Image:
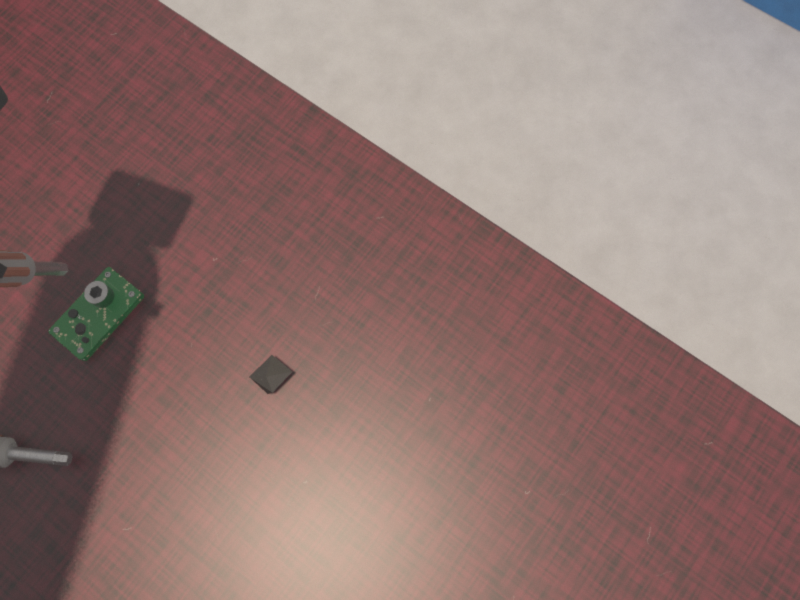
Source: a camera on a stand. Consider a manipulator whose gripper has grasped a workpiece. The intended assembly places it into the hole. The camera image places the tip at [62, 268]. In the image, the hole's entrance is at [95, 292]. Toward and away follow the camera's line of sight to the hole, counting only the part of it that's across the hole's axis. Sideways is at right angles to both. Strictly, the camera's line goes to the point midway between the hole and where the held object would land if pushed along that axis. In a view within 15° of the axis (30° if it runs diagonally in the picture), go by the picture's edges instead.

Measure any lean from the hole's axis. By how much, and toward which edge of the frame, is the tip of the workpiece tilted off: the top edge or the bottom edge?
18.8° toward the top edge
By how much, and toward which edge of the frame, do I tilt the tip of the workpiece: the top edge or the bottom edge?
18.8° toward the bottom edge
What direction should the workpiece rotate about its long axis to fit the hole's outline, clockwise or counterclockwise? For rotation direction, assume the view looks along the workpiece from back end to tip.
clockwise
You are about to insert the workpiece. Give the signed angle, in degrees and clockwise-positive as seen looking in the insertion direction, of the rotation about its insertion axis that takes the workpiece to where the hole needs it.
+17.5°
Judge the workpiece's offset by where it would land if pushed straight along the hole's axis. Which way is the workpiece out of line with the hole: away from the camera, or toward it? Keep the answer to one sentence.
It is out of line away from the camera.
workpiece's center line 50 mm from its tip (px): [16, 268]
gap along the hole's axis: 34 mm
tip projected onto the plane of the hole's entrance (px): [85, 283]
